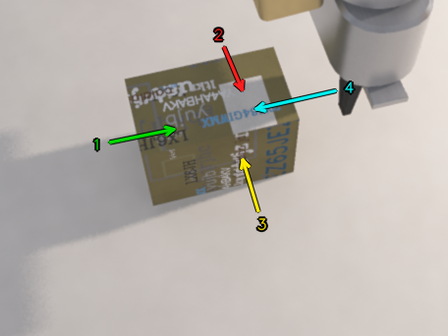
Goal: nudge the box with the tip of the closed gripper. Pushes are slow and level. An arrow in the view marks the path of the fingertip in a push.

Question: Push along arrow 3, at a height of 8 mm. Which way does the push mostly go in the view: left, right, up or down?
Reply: up

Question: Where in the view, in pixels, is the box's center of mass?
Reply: (212, 127)

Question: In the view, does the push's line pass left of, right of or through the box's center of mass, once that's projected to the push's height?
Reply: Right of it

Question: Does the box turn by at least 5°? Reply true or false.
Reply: true
